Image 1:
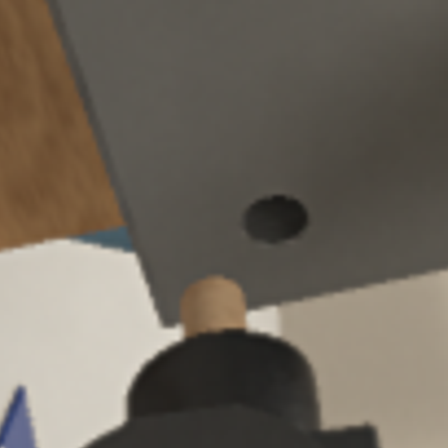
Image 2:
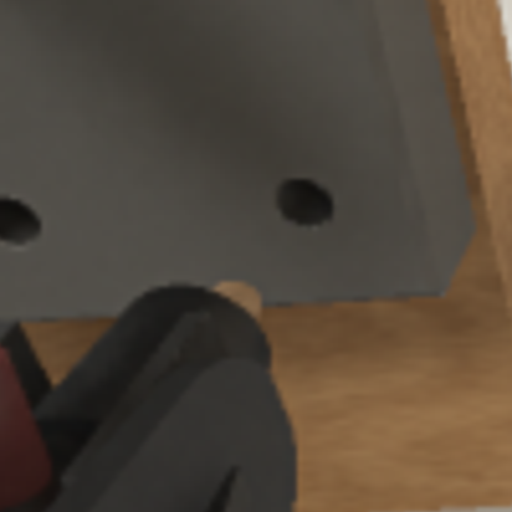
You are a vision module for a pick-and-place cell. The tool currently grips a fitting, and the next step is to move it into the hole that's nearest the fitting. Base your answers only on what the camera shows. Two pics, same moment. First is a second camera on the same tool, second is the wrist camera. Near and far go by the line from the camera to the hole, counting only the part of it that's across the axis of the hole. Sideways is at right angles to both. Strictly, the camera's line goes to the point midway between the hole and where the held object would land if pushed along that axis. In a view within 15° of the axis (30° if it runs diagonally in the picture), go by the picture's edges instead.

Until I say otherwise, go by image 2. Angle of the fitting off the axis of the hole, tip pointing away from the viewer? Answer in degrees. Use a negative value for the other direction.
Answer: 1

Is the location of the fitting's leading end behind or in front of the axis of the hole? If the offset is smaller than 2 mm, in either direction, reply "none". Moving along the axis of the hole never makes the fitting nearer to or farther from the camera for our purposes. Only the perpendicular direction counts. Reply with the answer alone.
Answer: Behind
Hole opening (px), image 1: (275, 222)
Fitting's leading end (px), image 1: (212, 299)
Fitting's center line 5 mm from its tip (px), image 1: (218, 363)
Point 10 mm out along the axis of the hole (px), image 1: (289, 334)
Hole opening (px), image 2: (303, 204)
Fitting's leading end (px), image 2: (237, 301)
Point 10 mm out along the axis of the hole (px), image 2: (261, 259)
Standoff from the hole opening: 9.0 mm
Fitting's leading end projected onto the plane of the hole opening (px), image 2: (276, 249)
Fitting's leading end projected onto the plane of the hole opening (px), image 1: (207, 200)
